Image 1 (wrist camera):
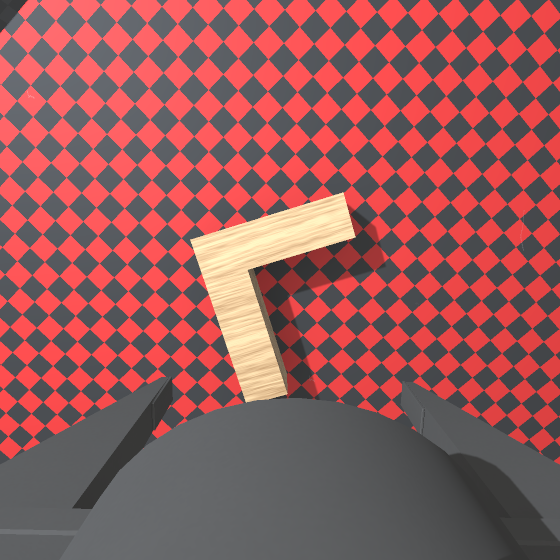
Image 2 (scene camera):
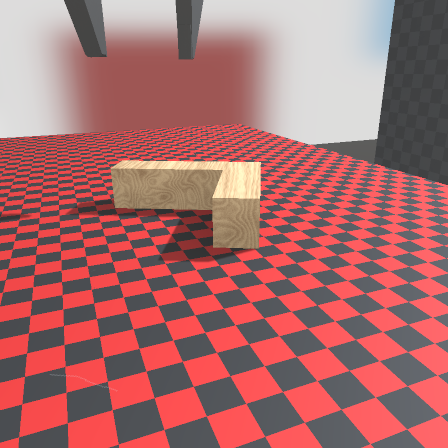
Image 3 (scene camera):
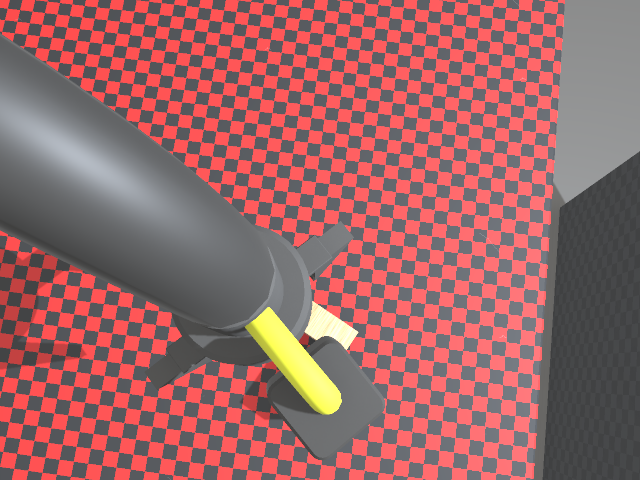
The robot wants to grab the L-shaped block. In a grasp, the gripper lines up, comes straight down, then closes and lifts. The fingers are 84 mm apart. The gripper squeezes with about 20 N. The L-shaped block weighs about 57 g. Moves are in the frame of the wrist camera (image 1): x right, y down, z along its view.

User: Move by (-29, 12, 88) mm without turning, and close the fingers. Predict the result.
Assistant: It's held firmly, and lifts cleanly.

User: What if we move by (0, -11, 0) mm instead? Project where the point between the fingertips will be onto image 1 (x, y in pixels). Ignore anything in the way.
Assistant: (286, 359)

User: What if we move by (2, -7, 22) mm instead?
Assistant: (290, 358)

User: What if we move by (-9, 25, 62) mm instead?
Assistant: (267, 403)

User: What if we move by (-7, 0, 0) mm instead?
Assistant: (267, 390)
